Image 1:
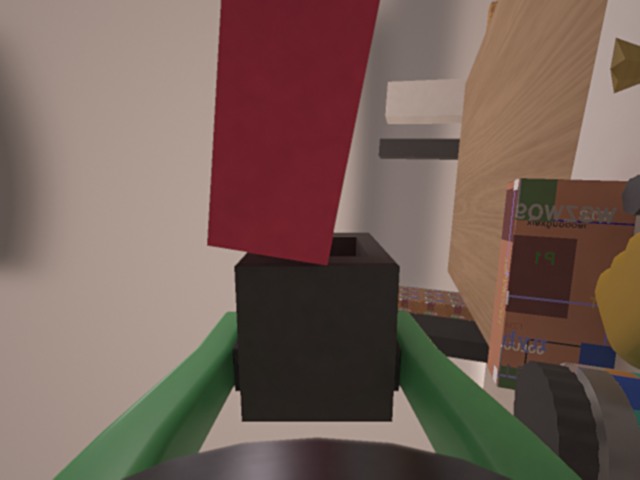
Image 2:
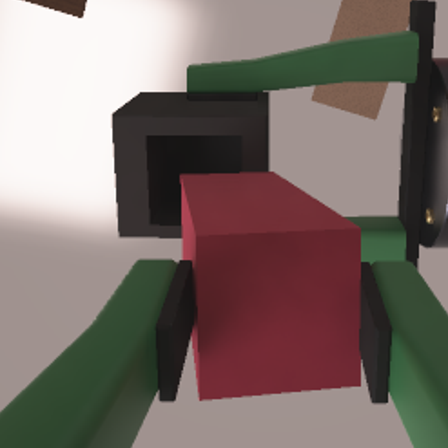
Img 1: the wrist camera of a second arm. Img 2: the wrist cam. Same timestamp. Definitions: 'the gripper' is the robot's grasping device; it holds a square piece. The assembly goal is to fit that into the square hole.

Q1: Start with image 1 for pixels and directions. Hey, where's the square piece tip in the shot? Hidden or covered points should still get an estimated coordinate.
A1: [275, 234]
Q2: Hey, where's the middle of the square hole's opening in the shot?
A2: [314, 245]
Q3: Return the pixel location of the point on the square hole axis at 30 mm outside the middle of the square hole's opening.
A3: [313, 139]
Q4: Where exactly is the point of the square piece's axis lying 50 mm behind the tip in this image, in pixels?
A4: [304, 14]
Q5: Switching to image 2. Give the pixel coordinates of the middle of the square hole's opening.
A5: [195, 181]
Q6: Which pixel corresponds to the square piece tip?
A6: [228, 219]
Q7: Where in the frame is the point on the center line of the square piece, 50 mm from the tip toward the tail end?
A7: [252, 262]
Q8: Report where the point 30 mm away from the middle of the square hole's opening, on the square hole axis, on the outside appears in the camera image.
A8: [180, 216]
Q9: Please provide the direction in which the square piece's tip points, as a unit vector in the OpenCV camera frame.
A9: [-0.17, -0.08, 0.98]
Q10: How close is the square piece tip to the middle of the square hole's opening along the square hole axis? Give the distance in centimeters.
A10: 0.49 cm
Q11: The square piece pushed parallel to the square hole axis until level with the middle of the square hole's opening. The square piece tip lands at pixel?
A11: [229, 213]
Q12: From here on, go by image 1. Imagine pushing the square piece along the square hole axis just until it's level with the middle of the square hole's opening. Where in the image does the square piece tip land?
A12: [275, 253]
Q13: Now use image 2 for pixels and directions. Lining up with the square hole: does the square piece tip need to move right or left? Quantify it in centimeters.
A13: left, 1.28 cm
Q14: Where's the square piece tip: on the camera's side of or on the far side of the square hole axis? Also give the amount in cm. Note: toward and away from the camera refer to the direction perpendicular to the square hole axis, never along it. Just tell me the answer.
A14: far side, 0.66 cm
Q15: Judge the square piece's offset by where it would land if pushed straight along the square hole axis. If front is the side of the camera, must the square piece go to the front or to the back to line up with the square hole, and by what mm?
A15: To the front, 6.6 mm.
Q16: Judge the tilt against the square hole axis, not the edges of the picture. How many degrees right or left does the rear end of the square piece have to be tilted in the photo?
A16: 6.9° left.
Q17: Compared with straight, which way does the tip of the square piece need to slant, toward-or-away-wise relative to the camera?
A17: Toward the camera
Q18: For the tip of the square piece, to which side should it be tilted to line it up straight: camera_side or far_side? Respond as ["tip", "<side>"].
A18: ["tip", "camera_side"]
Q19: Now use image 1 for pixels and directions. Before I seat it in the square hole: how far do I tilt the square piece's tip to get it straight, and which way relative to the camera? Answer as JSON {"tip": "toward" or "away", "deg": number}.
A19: {"tip": "toward", "deg": 11.0}
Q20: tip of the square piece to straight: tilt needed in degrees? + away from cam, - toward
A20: -11.0°
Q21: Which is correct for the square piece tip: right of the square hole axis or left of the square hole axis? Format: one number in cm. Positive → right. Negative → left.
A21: -1.07
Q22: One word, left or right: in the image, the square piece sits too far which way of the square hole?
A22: left
